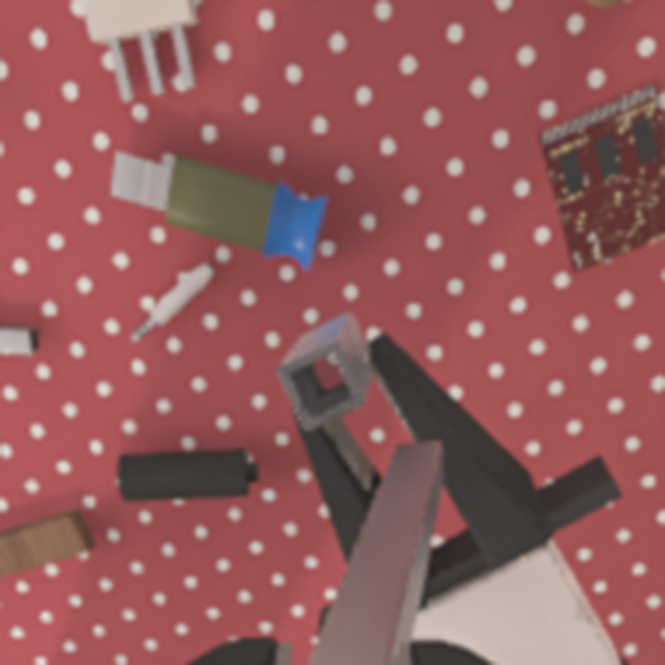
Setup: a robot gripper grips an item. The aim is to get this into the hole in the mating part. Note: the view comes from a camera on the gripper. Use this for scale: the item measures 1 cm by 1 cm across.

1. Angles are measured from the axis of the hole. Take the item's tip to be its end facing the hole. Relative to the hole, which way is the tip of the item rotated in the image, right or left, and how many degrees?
Right, 4 degrees
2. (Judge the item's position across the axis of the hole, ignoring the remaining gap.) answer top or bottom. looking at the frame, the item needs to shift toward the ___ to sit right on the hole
top
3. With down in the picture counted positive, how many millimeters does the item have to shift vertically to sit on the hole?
-16 mm
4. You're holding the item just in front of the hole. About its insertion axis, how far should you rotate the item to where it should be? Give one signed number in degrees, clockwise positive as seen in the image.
-20°
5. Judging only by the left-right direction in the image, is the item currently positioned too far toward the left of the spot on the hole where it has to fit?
No
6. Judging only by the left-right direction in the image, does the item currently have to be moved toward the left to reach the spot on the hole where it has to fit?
Yes
